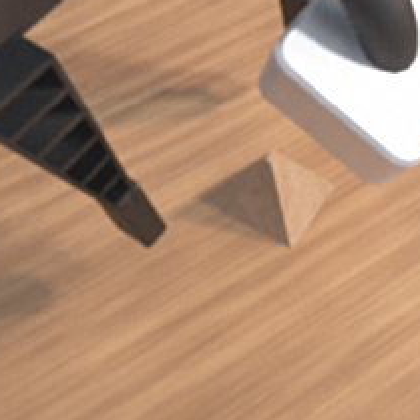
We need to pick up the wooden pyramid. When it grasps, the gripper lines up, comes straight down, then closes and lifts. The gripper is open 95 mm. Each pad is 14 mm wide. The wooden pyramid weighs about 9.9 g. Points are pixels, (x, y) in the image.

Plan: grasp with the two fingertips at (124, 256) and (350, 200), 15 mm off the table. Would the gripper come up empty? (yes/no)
yes
